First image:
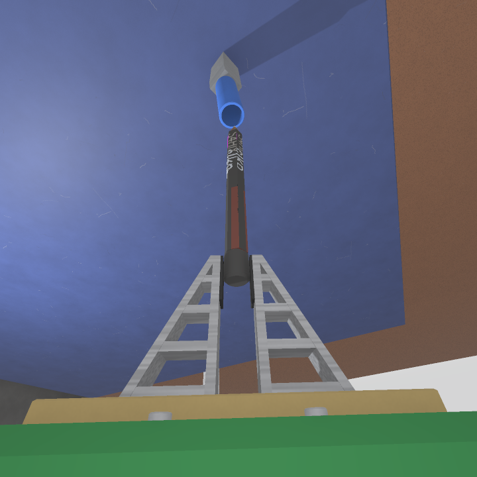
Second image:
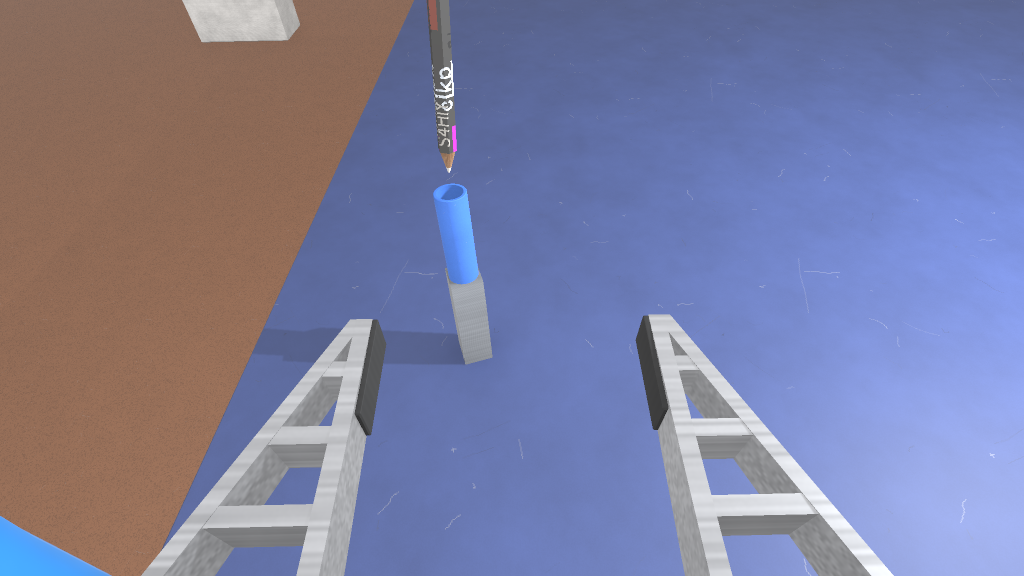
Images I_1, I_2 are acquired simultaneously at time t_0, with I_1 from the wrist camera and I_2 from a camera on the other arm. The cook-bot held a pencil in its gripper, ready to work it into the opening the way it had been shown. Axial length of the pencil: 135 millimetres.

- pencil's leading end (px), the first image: (234, 126)
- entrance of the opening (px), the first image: (231, 115)
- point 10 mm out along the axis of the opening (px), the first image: (233, 121)
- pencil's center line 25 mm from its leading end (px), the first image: (234, 143)
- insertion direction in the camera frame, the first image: [-0.11, -0.75, 0.65]
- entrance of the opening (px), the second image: (449, 192)
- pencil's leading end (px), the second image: (449, 172)
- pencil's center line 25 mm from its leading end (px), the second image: (446, 132)
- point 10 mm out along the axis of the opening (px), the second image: (447, 177)
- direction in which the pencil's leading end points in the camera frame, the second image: [-0.04, 0.72, 0.69]
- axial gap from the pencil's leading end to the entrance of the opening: 11 mm
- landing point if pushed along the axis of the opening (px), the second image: (451, 189)
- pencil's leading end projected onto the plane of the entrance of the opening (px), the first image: (233, 120)
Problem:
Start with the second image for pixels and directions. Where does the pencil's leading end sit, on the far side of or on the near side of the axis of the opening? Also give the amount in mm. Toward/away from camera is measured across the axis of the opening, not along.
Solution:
3 mm to the far side
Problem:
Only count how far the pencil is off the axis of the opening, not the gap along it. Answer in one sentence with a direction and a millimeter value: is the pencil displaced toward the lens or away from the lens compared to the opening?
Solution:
It is displaced 3 mm away from the lens.
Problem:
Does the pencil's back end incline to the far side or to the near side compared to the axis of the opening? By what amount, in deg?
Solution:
2° to the near side
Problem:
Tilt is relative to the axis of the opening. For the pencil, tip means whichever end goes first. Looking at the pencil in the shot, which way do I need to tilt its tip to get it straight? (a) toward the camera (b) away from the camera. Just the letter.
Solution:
a
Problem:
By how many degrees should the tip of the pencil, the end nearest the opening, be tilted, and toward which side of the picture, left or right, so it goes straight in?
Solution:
5° to the right
